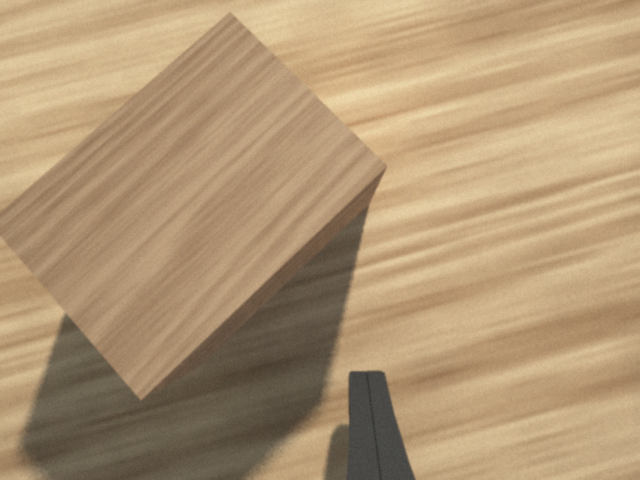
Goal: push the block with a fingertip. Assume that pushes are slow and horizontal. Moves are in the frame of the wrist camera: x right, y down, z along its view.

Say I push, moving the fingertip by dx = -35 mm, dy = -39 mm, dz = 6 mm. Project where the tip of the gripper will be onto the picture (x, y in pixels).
(235, 229)

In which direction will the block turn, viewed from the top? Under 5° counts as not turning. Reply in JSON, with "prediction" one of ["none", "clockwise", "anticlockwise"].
{"prediction": "none"}
